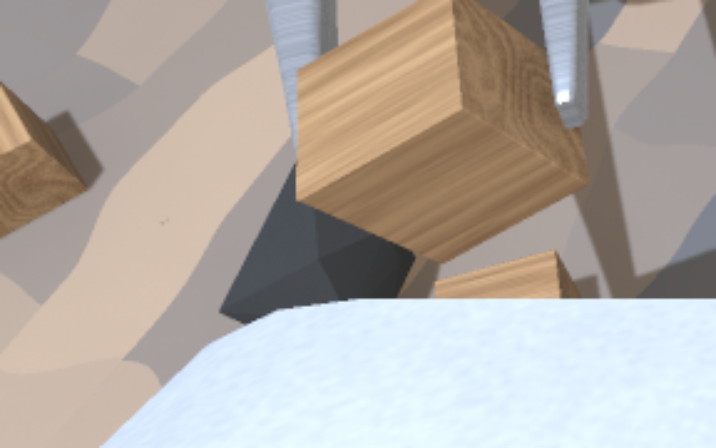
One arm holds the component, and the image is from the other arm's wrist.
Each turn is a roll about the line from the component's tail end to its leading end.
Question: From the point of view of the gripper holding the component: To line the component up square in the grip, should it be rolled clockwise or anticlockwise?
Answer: Anticlockwise
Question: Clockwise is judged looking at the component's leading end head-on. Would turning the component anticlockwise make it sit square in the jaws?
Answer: No
